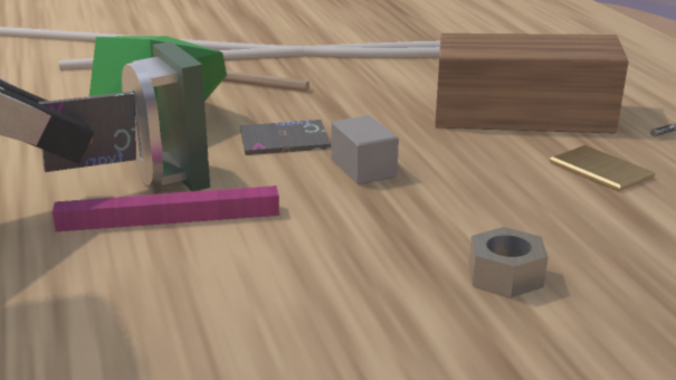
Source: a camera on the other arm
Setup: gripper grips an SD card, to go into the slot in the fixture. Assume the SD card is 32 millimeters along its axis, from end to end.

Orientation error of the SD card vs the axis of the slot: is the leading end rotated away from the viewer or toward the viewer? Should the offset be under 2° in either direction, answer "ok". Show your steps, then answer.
If it were straight, the SD card would be seen about 75° from end-on
It's seen about 75° from end-on
Its back end leans 75 - 75 = 0°
=> ok

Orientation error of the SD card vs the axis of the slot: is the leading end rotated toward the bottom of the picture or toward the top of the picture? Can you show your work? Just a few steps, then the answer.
Leading end at (134, 126)
10 mm back along its center line: (106, 129)
If it were straight, that would be at (106, 132)
The difference has a component of 2.5 px toward the top of the picture
At about 3.01 px/mm, that's 2.5 / 3.01 = 0.8 mm
Its back end leans asin(0.8 / 10) = 5° that way, so its leading end points toward the bottom of the picture
=> down

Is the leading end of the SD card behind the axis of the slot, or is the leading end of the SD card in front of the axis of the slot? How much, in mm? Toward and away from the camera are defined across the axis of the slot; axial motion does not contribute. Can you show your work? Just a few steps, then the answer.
Leading end at (134, 126), slot at (137, 125)
Gap along the axis ≈ 1.1 mm
Pushed straight in, it lands at (137, 125)
Its miss has a component of 0.0 px toward the viewer
Scale that way ≈ 0.77 px/mm
Offset = 0.0 / 0.77 = 0.0 mm
=> 0.0 mm

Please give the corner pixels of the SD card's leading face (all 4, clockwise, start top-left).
(133, 91), (134, 93), (136, 160), (134, 157)

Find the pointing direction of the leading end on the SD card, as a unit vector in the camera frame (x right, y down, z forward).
[0.93, -0.16, 0.33]

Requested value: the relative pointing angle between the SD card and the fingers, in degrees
30

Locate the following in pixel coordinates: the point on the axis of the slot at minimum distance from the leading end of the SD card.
(134, 126)

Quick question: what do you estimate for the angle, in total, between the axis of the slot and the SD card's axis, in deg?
5
